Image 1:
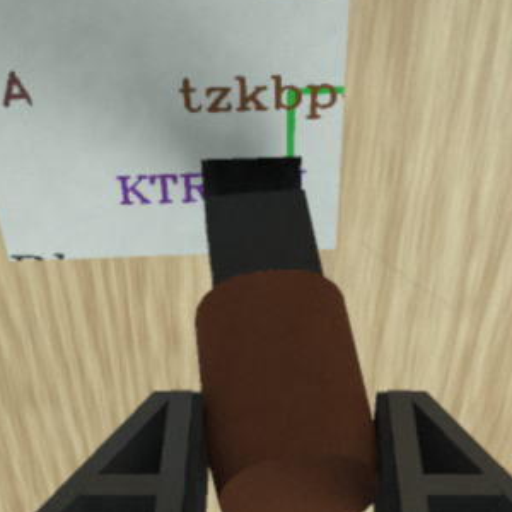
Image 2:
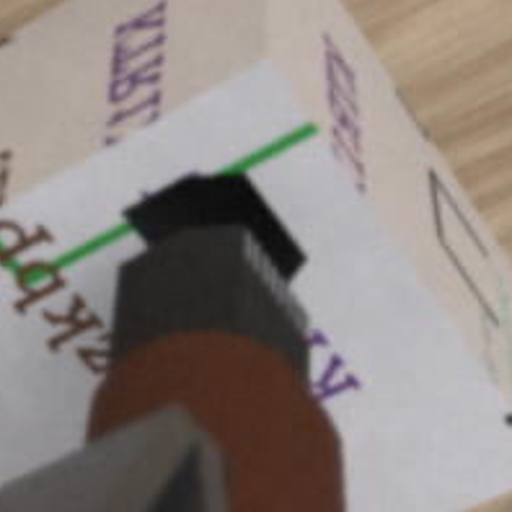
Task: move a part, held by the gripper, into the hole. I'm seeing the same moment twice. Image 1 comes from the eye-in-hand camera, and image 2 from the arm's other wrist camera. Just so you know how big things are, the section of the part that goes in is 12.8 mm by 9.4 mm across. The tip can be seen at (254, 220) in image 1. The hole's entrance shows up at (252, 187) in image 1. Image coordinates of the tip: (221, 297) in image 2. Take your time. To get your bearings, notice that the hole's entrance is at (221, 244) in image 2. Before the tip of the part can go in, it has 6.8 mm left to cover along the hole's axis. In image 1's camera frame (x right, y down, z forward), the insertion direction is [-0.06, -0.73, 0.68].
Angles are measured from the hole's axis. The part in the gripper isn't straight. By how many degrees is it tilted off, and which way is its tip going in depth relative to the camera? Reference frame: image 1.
1.7°, tip toward the camera

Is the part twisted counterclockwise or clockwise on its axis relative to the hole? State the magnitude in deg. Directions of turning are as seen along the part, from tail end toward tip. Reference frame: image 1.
0.0°

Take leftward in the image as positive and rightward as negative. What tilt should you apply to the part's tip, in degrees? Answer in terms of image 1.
-3.7°

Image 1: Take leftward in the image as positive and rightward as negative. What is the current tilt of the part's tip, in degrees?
3.7°
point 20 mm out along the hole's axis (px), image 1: (258, 290)
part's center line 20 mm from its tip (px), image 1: (273, 332)
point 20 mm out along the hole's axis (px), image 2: (220, 416)
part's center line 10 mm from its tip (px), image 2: (218, 377)
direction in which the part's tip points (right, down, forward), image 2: [0.02, -0.61, 0.79]
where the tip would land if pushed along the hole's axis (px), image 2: (221, 243)
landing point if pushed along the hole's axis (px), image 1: (252, 188)
